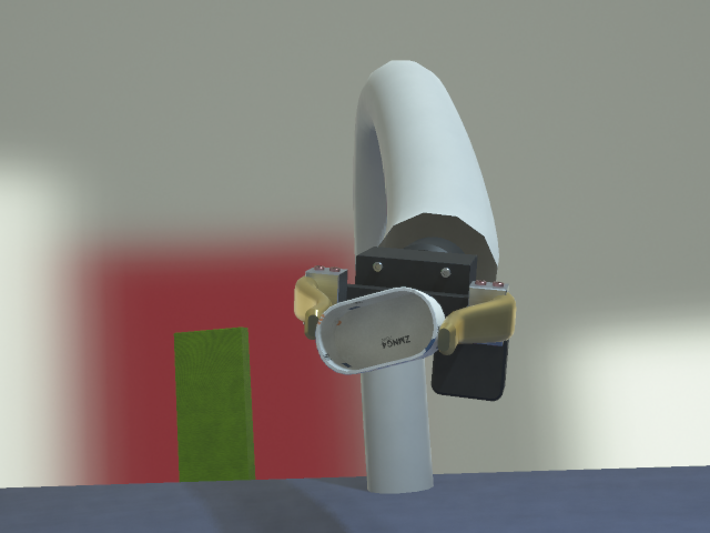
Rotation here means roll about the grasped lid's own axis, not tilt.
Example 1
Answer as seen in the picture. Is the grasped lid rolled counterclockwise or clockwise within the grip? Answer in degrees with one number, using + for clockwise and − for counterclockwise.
-20
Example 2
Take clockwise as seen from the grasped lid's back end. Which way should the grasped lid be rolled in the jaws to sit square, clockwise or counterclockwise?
Counterclockwise
